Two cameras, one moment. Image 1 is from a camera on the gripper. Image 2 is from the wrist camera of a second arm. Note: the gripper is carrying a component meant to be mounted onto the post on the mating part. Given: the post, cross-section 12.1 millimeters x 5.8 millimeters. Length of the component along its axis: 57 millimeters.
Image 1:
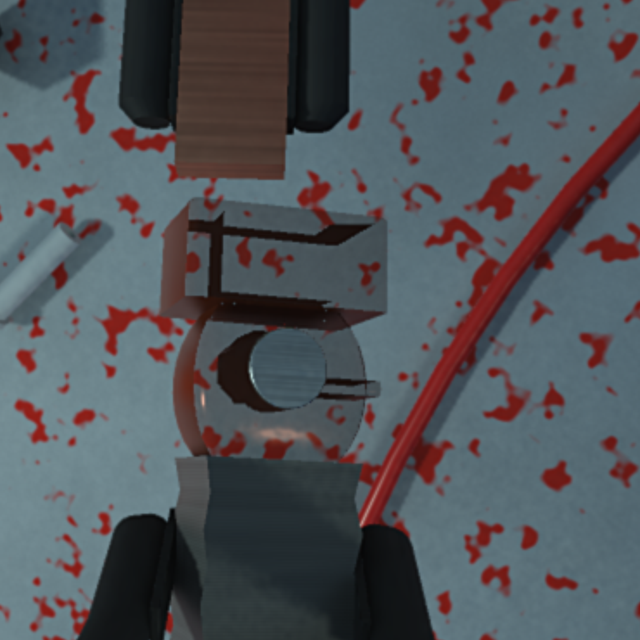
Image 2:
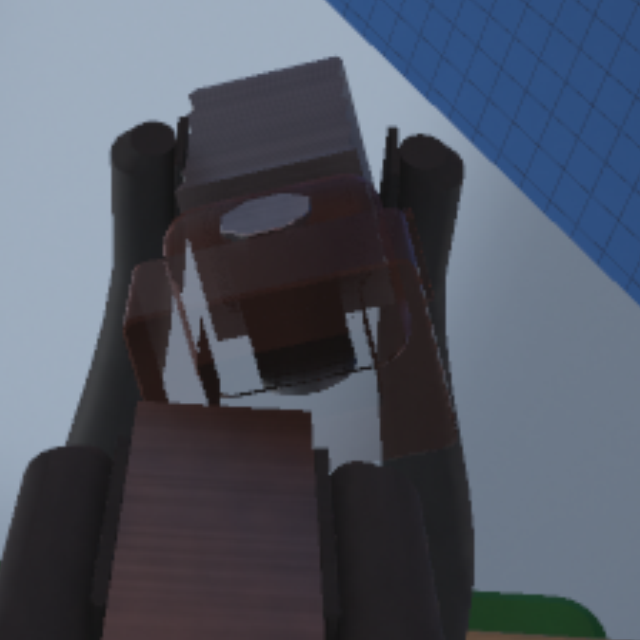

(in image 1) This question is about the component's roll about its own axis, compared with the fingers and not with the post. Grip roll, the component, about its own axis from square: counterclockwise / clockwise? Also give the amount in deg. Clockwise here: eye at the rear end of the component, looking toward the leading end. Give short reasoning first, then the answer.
Across its leading end, its midline runs from (176,213) to (362,233)
Square in the fingers, that would run from (174,220) to (369,226)
So it's rolled about 17° clockwise
Final answer: Clockwise, 17°
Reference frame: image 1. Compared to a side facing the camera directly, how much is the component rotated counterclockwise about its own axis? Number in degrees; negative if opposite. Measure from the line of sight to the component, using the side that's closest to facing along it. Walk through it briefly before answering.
Across its leading end, its midline runs from (176,213) to (362,233)
Square to the camera, that would run from (174,220) to (369,226)
So it's rolled about 17° clockwise
Final answer: -17
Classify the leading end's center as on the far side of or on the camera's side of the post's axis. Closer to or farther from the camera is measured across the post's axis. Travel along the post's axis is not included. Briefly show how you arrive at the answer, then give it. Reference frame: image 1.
Image 1: leading end at (271,223), post at (230,171)
Image 2: leading end at (290,384), post at (222,442)
Let g be the gap along the axis, d the offset away from image 1's camera, and s the offset to the right in image 1
s ≈ 4.8 mm
In image 1 it looks 5.7 mm out along the axis: 0.95 g + 0.3 d - 0.01 s = 5.7
In image 2 it looks 4.4 mm out along the axis: 0.49 g + 0.87 d + 0.02 s = 4.4
Solving: g = 5.5 mm, d = 1.9 mm
Final answer: Far side
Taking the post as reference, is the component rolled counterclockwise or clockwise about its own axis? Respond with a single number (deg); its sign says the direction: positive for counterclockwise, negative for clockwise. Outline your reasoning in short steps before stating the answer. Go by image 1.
Across its leading end, its midline runs from (176,213) to (362,233)
Matched to the post, that would run from (174,220) to (369,226)
So it's rolled about 17° clockwise
Final answer: -17
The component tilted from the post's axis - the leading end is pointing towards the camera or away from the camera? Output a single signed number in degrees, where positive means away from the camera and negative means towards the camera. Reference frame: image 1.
0
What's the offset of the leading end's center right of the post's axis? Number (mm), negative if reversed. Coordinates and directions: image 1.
4.8
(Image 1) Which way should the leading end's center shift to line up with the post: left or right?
Left
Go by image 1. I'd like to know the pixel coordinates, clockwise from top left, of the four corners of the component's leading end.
(192,195), (389,217), (338,247), (162,229)
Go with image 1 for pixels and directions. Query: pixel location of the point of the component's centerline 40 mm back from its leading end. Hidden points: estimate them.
(260,602)
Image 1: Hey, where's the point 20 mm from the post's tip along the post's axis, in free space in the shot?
(223,350)
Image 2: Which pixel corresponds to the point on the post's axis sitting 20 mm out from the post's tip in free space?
(227,320)
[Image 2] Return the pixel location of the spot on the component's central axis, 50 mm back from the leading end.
(282,154)
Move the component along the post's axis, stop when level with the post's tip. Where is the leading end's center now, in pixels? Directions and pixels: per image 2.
(291,420)
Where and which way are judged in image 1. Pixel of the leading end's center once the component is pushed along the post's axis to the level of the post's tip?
(272,177)
